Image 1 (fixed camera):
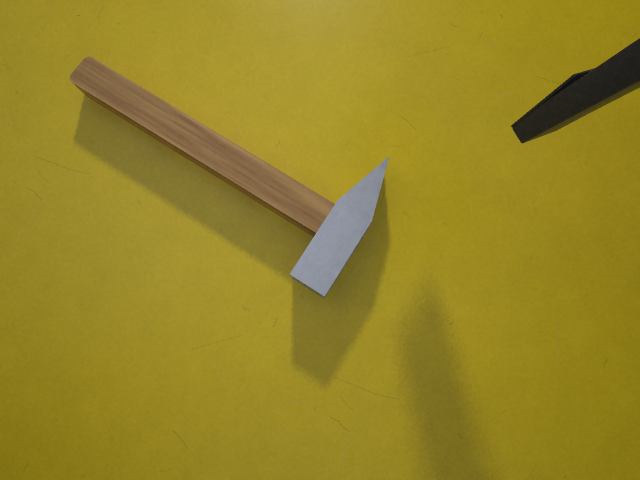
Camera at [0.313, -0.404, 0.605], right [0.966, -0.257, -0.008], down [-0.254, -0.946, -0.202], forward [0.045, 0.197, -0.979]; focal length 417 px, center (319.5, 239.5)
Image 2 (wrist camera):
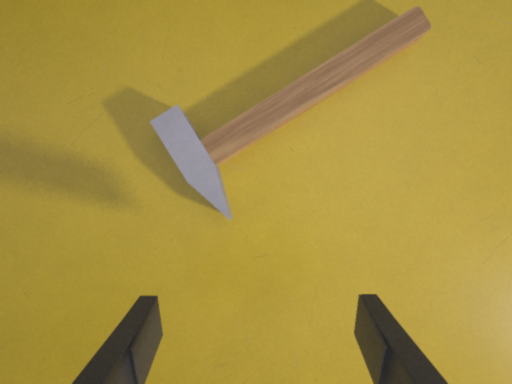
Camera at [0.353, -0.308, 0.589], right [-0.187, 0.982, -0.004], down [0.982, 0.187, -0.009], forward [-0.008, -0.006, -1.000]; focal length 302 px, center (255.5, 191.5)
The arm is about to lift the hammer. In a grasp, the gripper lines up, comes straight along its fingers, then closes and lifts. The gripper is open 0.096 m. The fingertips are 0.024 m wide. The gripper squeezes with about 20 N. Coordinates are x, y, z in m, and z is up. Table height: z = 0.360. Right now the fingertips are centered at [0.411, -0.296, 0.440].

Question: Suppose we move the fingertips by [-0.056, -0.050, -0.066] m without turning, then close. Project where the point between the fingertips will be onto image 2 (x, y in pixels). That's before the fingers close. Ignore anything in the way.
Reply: [203, 187]

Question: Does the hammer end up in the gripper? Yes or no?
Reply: Yes

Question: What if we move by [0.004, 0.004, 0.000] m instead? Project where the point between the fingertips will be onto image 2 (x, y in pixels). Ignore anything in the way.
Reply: [264, 324]

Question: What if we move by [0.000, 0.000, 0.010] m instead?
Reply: [258, 323]
